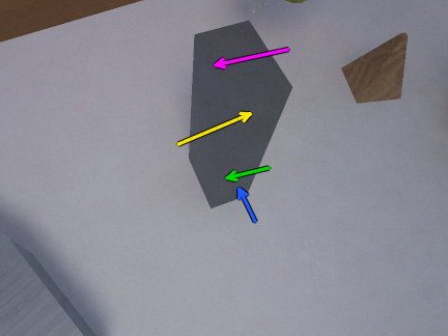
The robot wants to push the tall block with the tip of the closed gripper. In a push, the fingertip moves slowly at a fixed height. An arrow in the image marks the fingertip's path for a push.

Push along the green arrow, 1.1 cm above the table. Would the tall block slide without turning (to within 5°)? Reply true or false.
false
